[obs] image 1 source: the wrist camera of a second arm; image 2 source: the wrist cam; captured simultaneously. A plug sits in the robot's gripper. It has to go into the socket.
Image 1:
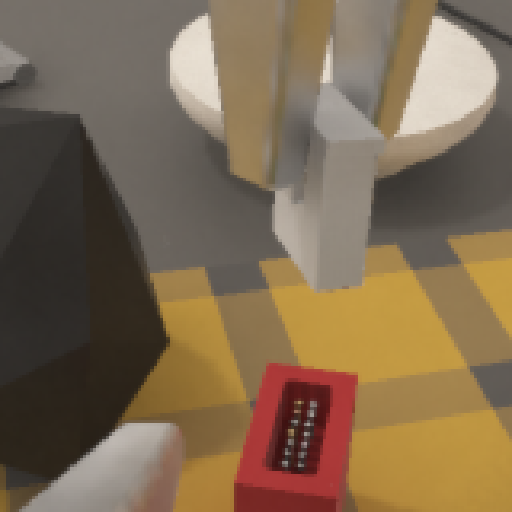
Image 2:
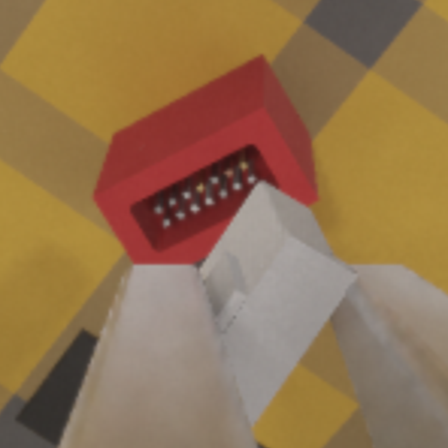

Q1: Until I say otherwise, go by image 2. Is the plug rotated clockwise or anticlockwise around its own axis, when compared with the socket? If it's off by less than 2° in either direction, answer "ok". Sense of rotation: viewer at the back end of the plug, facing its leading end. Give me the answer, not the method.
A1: Anticlockwise

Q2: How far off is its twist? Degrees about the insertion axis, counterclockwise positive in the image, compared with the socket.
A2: +27

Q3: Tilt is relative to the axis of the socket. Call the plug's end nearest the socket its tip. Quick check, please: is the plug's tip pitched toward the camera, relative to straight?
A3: No

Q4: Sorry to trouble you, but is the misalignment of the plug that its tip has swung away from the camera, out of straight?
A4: Yes

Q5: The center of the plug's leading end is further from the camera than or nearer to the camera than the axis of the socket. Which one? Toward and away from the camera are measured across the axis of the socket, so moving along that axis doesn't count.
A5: Nearer

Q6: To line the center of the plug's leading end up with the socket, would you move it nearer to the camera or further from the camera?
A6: Further

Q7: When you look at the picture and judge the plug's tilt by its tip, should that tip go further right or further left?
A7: The tip should go further right.

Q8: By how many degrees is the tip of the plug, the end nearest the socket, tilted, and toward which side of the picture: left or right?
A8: 6° to the left

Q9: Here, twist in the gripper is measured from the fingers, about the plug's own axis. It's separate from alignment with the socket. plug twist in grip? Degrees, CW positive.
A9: +32°

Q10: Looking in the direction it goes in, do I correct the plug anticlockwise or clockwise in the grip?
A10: anticlockwise

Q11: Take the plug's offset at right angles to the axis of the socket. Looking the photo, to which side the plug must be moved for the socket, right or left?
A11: Left

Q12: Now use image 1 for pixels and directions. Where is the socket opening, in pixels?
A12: [299, 425]

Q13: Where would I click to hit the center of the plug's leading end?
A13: [315, 257]

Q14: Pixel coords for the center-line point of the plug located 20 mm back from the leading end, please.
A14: [328, 110]

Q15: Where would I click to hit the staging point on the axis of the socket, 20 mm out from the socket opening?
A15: [307, 313]

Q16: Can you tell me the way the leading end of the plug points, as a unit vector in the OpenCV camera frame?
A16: [-0.07, 0.86, 0.50]

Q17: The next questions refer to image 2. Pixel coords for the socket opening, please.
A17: [204, 198]

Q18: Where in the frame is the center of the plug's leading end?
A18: [240, 261]

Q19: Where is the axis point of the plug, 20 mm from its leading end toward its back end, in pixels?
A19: [265, 340]

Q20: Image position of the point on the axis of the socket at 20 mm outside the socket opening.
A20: [197, 265]

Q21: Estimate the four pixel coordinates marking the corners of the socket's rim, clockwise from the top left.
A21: [126, 207], [253, 141], [283, 190], [156, 254]

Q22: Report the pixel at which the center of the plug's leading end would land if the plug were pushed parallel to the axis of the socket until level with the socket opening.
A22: [243, 178]

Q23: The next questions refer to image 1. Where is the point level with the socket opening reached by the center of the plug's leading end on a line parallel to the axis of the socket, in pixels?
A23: [305, 398]
